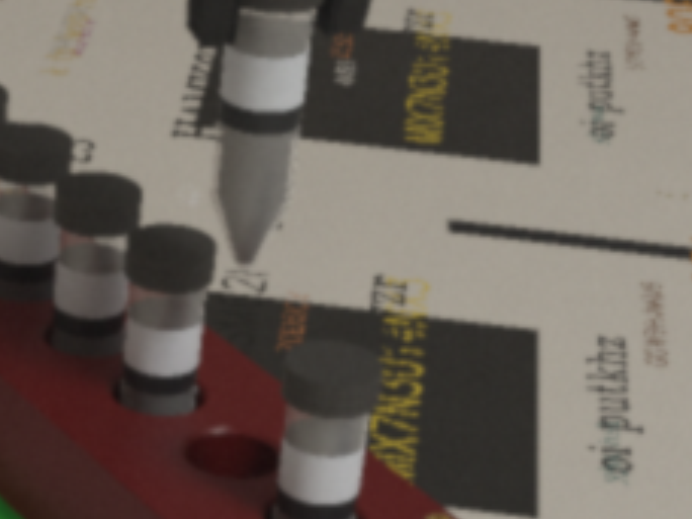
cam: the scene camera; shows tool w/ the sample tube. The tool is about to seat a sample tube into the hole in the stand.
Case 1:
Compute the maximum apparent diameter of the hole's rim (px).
96
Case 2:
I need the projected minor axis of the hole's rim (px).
47
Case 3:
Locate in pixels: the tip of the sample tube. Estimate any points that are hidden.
(244, 264)
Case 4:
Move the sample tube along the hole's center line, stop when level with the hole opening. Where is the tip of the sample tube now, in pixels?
(224, 451)
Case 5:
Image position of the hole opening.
(233, 452)
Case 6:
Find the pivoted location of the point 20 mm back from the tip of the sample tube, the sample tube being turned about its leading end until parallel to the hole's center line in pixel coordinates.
(255, 162)
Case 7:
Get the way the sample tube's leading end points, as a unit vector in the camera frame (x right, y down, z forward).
[-0.05, 0.83, 0.55]
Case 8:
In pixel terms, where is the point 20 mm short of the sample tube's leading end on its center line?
(254, 162)
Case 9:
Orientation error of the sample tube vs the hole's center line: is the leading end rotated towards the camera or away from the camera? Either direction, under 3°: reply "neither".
neither
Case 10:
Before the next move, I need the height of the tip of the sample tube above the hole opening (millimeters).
39
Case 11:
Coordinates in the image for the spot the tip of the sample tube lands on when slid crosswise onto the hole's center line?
(253, 265)
